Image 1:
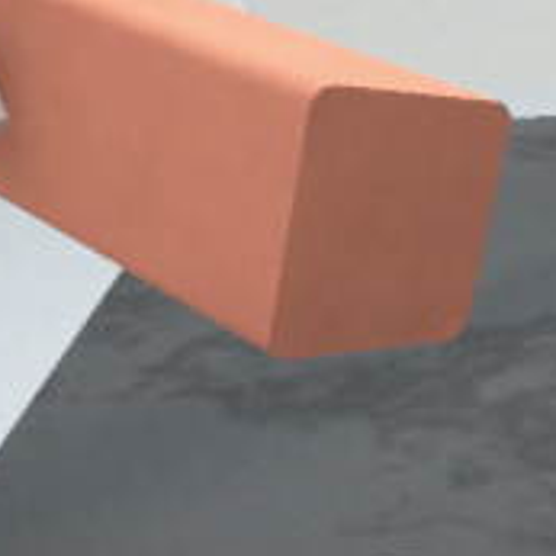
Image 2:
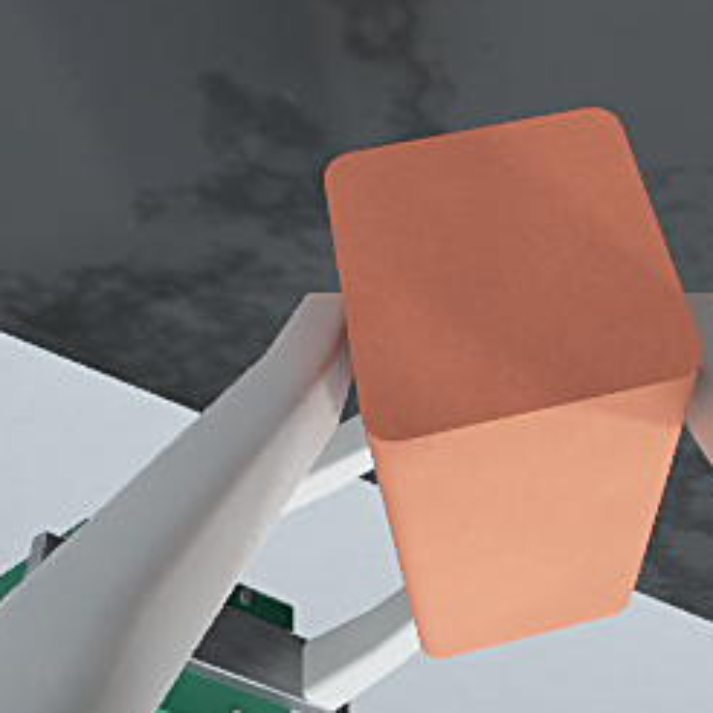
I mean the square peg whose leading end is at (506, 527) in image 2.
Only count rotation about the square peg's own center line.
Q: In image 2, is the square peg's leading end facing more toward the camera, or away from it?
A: Away

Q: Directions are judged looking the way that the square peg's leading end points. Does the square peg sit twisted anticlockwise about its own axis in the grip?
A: Yes

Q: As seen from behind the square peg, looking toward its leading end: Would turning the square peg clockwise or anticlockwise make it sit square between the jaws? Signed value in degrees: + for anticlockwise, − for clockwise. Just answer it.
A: -13

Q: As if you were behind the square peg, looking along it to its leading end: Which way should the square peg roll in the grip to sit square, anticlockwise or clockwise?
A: Clockwise
